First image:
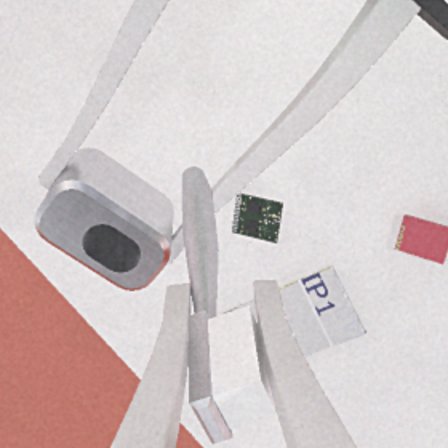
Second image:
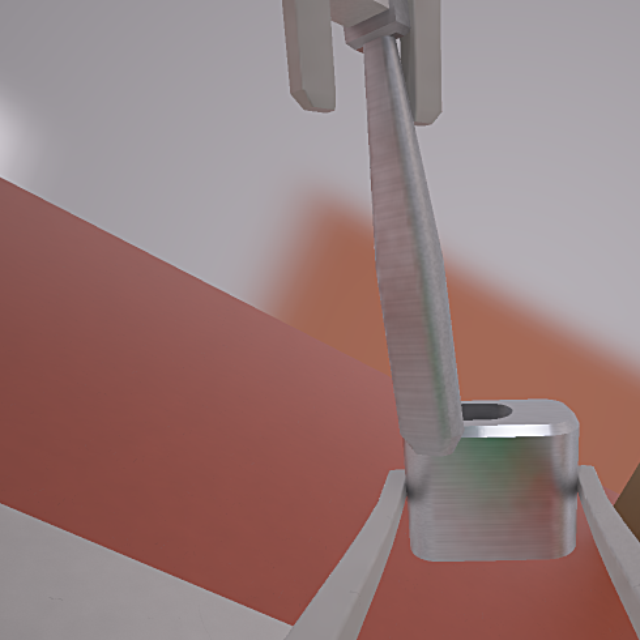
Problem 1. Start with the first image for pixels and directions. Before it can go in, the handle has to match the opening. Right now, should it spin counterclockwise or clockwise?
counterclockwise
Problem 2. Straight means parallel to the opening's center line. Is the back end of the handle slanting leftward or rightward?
It slants rightward.
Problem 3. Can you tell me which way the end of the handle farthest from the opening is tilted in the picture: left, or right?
Right
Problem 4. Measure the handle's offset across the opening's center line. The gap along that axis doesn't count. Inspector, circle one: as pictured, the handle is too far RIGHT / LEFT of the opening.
Right
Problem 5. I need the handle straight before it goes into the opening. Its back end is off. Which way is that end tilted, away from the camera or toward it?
Away from the camera.
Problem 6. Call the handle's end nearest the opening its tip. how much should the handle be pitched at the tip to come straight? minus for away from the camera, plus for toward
-6°
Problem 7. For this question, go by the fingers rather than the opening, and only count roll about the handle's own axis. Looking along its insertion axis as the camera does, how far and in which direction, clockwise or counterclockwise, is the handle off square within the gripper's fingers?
It's 19° counterclockwise off square in the fingers.
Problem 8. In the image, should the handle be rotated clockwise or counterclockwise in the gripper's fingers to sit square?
clockwise
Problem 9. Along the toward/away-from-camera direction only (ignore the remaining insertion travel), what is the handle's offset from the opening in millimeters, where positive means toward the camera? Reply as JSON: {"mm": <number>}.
{"mm": 29.9}
